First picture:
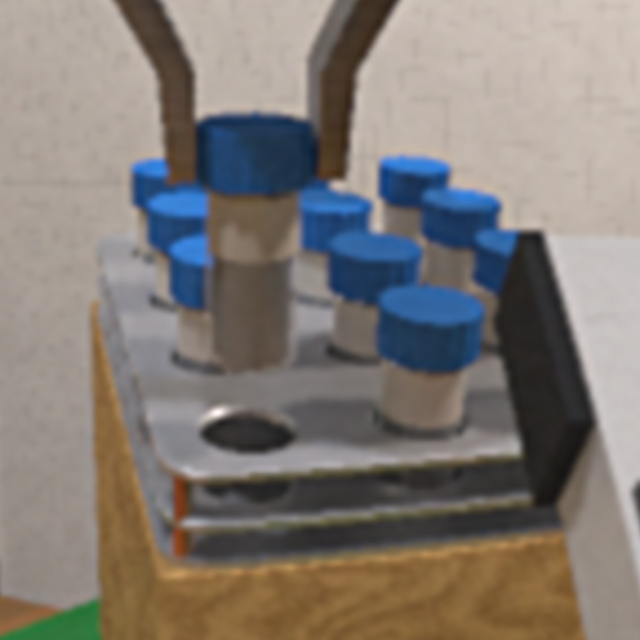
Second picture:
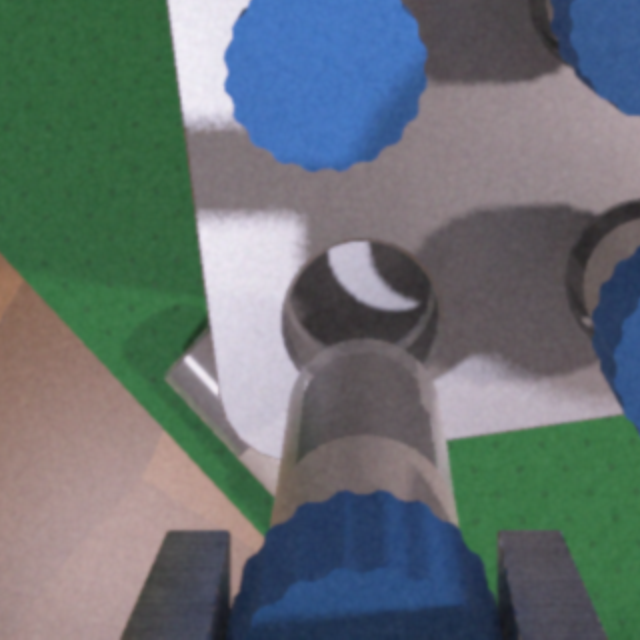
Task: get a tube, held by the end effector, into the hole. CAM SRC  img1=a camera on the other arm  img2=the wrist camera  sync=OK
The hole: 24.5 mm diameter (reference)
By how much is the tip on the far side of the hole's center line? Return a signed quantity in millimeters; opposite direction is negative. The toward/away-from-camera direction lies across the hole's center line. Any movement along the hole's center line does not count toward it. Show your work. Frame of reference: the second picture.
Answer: The second picture: tip at (364, 412), hole at (362, 320)
The first picture: tip at (251, 358), hole at (247, 429)
Let g be the gap along the axis, d the offset away from the second picture's camera, and s the offset to the right in the second picture
s ≈ -0.8 mm
In the second picture it looks 12.0 mm out along the axis: 0.37 g + 0.93 d + 0.01 s = 12.0
In the first picture it looks 17.2 mm out along the axis: 0.89 g - 0.45 d + 0.08 s = 17.2
Solving: g = 21.6 mm, d = 4.3 mm
Answer: 4.3
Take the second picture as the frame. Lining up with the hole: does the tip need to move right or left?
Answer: right
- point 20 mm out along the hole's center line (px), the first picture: (251, 357)
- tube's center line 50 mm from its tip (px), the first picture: (253, 157)
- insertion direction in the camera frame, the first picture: [-0.02, 0.93, 0.36]
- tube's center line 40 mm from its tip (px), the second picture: (364, 591)
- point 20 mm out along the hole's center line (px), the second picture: (367, 375)
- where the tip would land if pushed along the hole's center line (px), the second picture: (359, 348)
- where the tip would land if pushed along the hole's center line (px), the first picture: (247, 438)
